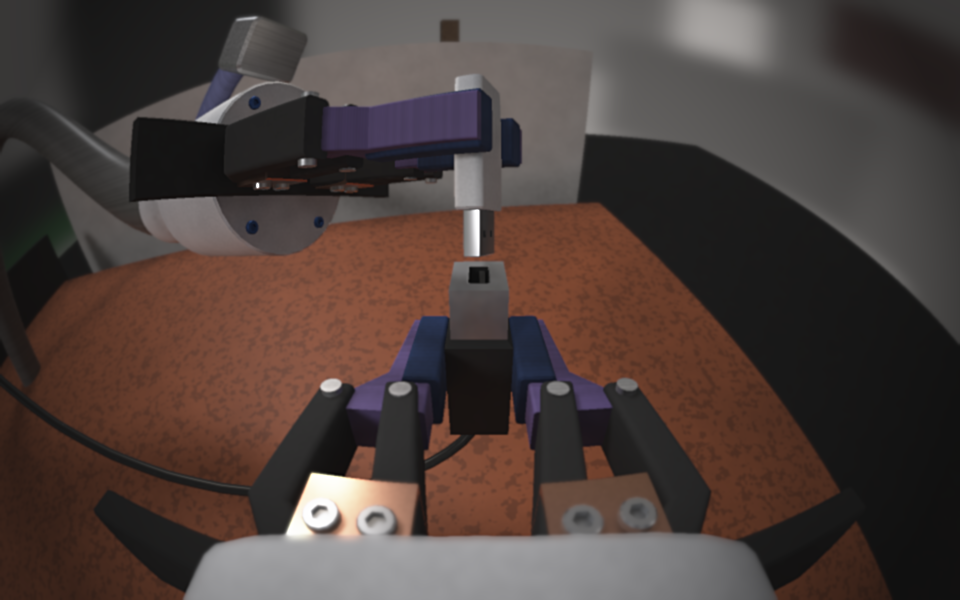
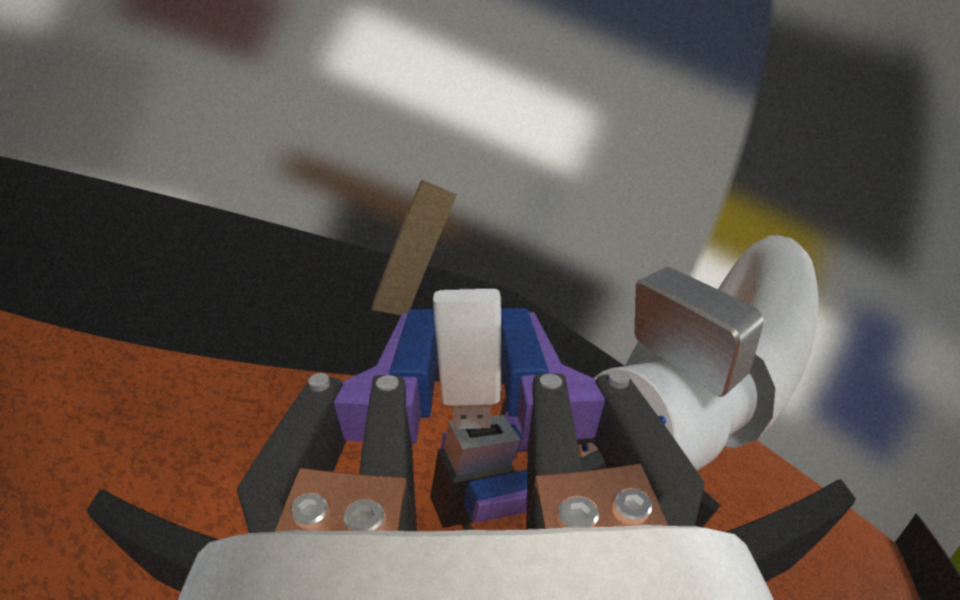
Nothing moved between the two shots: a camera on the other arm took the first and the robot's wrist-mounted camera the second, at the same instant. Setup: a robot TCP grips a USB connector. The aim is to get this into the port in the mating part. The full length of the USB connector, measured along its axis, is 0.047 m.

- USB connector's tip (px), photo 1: (479, 255)
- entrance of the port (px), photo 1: (478, 274)
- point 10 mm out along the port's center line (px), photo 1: (478, 236)
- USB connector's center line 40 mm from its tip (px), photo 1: (478, 110)
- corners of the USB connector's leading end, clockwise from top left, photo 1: (463, 256), (479, 253), (494, 253), (480, 257)
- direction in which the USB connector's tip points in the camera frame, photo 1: [0.01, 0.98, 0.19]
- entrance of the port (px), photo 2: (484, 430)
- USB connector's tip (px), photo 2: (472, 424)
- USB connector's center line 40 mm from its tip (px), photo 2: (467, 319)
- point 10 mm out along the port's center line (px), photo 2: (490, 408)
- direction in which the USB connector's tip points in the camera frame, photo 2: [0.02, 0.90, 0.43]
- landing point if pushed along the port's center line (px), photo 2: (470, 432)
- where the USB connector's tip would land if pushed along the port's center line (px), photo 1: (479, 268)

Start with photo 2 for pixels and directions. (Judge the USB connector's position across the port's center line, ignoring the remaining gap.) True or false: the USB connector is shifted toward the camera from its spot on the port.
True

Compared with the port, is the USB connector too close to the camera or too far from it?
Too close

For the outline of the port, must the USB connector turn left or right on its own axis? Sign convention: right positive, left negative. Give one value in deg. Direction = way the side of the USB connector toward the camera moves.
21

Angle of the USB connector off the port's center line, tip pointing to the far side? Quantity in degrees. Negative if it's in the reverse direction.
7

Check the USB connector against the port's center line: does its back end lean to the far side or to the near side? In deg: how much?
near side, 7°

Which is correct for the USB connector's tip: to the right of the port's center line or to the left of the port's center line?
left

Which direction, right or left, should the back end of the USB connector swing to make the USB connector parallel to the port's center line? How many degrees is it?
right, 11°

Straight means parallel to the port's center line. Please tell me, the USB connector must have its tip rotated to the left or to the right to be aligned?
To the left.

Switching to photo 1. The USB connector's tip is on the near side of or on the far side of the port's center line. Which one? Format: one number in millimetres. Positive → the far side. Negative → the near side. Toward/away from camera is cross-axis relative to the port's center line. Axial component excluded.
5.2

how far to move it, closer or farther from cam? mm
closer, 5.2 mm

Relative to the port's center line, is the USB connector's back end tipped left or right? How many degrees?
0°
